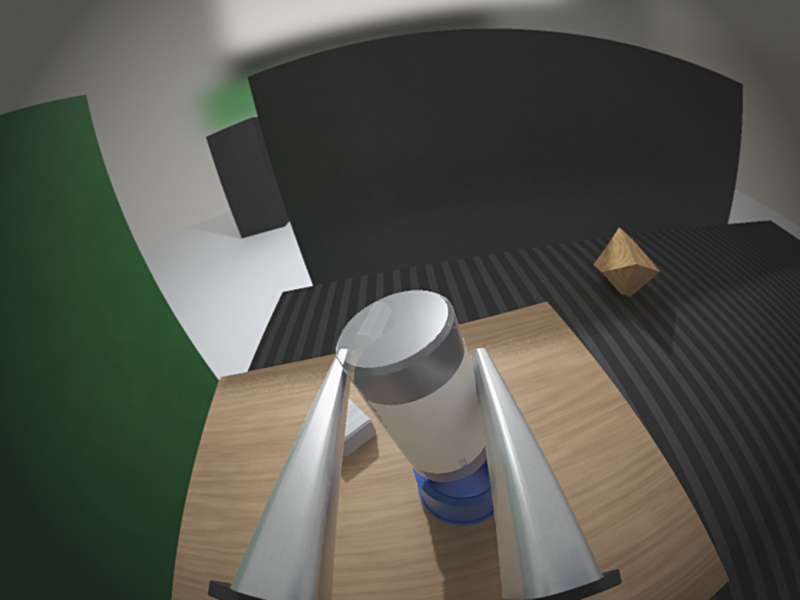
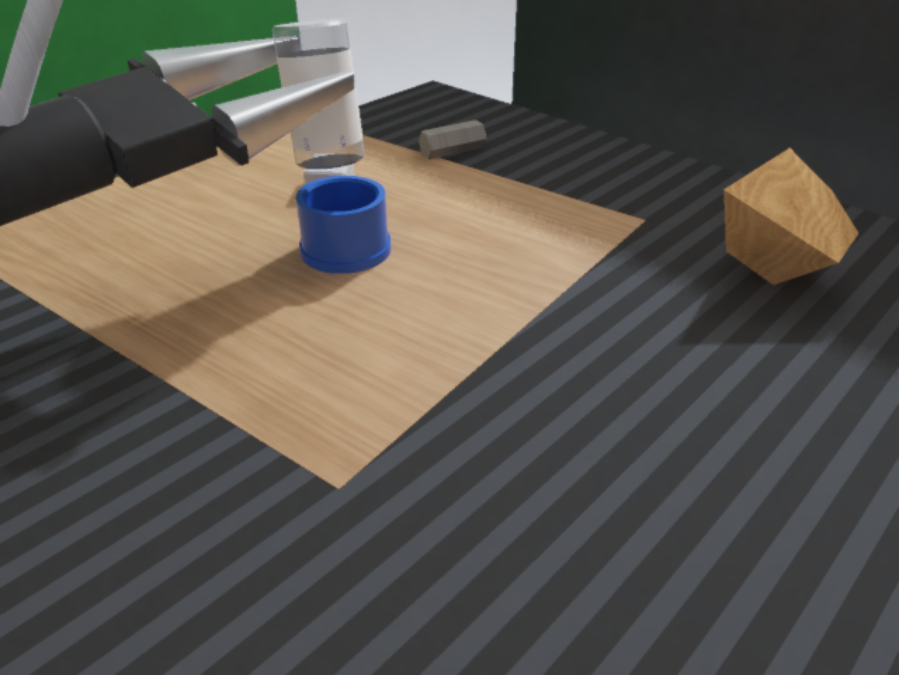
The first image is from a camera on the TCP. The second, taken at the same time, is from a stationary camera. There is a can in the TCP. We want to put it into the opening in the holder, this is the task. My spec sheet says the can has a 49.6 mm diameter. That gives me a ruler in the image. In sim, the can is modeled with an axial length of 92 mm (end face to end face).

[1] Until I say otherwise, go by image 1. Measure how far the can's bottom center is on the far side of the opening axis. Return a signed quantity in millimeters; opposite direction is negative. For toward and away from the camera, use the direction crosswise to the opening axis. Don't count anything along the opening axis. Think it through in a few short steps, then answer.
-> Image 1: bottom at (450, 444), opening at (463, 458)
Image 2: bottom at (330, 161), opening at (340, 194)
Let g be the gap along the axis, d the offset away from image 1's camera, and s the offset to the right in image 1
s ≈ -7.1 mm
In image 1 it looks 8.8 mm out along the axis: 0.43 g + 0.9 d + 0.04 s = 8.8
In image 2 it looks 23.5 mm out along the axis: 0.9 g + 0.24 d - 0.36 s = 23.5
Solving: g = 23.6 mm, d = -1.2 mm
=> -1.2
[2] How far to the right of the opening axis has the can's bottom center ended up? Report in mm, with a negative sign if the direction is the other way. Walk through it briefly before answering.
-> Bottom at (450, 444), opening at (463, 458)
Gap along the axis ≈ 23.4 mm
Pushed straight in, it lands at (452, 461)
Its miss has a component of 11.2 px to the left
Scale that way ≈ 1.57 px/mm
Offset = 11.2 / 1.57 = 7.1 mm
=> -7.1
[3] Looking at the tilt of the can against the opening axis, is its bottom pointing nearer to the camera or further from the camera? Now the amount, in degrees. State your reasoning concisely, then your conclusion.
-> Bottom at (450, 444)
50 mm back along its center line: (424, 392)
If it were straight, that would be at (444, 394)
The difference has a component of 4.7 px further from the camera
At about 1.7 px/mm, that's 4.7 / 1.7 = 2.8 mm
Its upper end leans asin(2.8 / 50) = 3° that way, so its bottom points nearer to the camera
=> nearer, 3°
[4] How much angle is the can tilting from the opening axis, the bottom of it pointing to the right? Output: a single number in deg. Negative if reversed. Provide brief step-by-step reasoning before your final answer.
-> Bottom at (450, 444)
50 mm back along its center line: (424, 392)
If it were straight, that would be at (444, 394)
The difference has a component of 20.1 px to the left
At about 2.17 px/mm, that's 20.1 / 2.17 = 9.3 mm
Its upper end leans asin(9.3 / 50) = 11° that way, so its bottom points to the right
=> 11
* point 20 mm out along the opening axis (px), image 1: (462, 444)
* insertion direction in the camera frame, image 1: [0.18, 0.81, 0.56]
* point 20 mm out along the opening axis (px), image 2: (338, 168)
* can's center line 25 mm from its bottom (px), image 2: (325, 125)
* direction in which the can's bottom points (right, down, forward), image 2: [0.09, 0.89, 0.44]
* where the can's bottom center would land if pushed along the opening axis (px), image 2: (333, 191)
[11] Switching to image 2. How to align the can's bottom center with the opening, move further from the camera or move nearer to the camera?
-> nearer
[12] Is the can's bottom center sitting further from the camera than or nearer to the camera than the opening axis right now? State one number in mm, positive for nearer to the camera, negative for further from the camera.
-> -5.4
